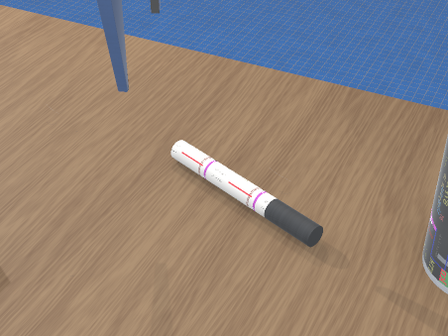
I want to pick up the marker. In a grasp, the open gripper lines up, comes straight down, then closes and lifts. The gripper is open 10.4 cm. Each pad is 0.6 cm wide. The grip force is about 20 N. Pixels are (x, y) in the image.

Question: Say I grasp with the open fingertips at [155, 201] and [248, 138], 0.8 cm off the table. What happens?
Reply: It's held firmly, and lifts cleanly.
